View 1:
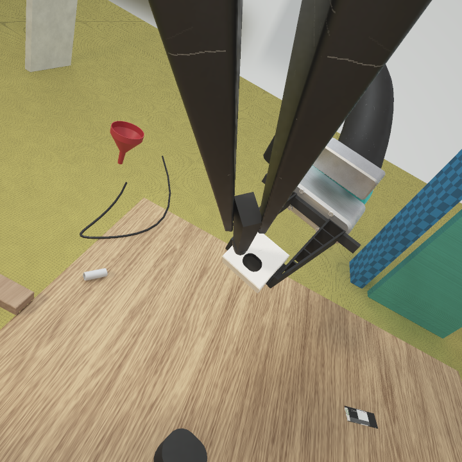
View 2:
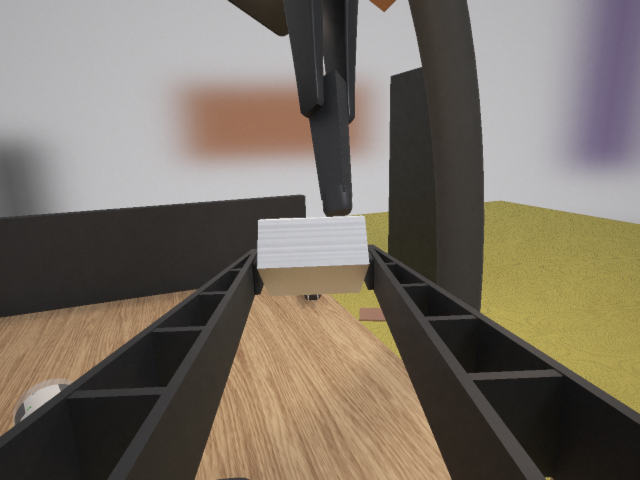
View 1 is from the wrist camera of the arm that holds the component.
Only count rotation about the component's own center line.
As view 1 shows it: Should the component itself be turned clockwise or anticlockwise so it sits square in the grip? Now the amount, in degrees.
Clockwise, 19°
